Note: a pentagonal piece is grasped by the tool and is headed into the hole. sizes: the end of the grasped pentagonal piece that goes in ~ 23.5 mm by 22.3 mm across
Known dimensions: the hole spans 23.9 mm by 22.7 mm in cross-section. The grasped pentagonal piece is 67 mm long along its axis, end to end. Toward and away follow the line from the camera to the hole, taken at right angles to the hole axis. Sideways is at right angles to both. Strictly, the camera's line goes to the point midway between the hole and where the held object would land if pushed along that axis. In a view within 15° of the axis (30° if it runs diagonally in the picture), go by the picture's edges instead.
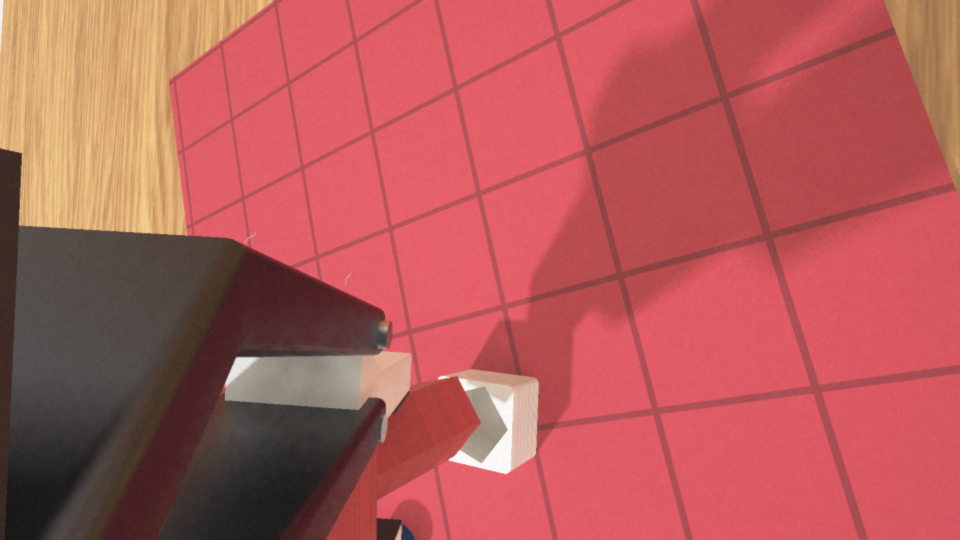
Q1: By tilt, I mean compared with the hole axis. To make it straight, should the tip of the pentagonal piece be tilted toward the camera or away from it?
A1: The tip should be tilted 4.7° away from the camera.
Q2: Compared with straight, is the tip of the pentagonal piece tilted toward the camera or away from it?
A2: The tip is tilted 4.7° toward the camera.
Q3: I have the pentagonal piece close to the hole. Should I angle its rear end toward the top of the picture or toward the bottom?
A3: Top
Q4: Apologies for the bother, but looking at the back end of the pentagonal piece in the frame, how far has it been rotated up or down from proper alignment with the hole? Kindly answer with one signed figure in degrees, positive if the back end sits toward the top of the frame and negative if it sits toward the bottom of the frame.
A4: -2.8°
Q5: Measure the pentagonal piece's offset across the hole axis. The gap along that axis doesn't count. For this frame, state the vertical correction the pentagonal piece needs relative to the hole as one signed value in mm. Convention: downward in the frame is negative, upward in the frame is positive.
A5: -5.4 mm
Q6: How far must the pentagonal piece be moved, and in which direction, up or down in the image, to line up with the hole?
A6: 5.4 mm down
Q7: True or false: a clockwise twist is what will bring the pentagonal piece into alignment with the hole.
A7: False
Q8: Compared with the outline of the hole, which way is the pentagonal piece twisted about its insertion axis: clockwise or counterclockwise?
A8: It's twisted clockwise.
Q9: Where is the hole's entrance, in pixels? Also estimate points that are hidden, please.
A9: x=472, y=422
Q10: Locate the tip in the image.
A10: x=447, y=412
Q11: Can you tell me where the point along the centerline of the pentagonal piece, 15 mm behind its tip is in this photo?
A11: x=413, y=427
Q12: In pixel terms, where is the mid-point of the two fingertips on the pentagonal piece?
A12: x=362, y=453
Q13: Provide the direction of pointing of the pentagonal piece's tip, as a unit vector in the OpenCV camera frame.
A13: [0.54, -0.03, 0.84]
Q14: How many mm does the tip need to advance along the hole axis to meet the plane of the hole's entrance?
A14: 13.8 mm
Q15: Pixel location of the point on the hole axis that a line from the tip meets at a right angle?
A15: x=448, y=432
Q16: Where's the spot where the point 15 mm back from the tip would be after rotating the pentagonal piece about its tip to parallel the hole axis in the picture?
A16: x=416, y=423
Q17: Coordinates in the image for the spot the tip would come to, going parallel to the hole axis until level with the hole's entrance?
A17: x=471, y=404
